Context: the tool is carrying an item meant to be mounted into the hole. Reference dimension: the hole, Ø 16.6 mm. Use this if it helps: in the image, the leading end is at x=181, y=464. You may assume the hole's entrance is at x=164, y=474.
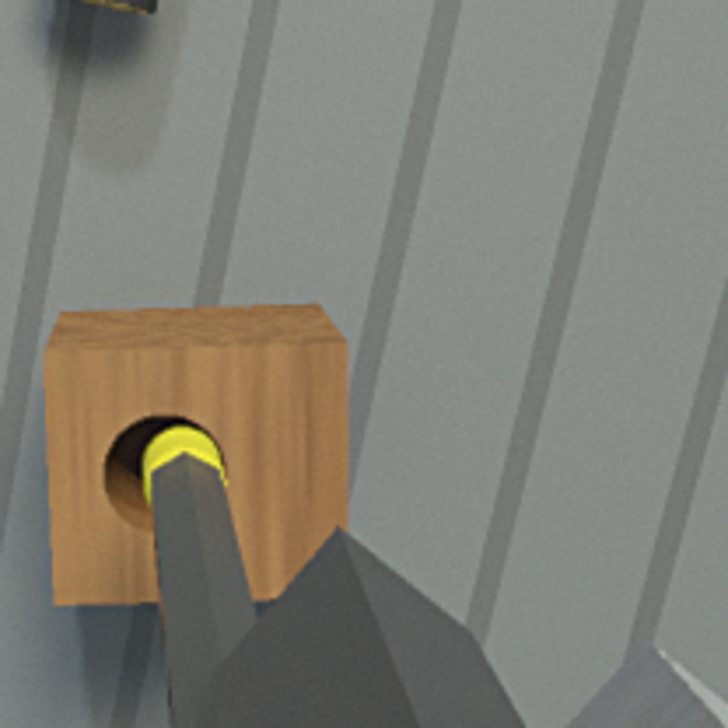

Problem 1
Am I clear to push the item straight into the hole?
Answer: No. Swing the item's rear end 2.4 degrees up in the image, pivoting on its leading end. Shift the item 8.0 mm down in the image. Then guide it straight in.
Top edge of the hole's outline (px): x=164, y=413
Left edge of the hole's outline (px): x=102, y=474
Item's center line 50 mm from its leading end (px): x=202, y=590
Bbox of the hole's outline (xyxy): [103, 414, 225, 534]
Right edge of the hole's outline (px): x=225, y=475
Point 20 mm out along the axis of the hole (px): x=164, y=506
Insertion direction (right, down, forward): [0.02, -0.27, 0.96]
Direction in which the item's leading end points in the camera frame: [-0.01, -0.31, 0.95]
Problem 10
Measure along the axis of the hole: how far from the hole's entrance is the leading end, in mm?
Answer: Can't tell exactly when looking along the axis: roughly 29 to 56 mm. A look from the side would help.
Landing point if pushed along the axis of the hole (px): x=178, y=415
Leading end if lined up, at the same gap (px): x=165, y=532
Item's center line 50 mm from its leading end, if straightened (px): x=188, y=568
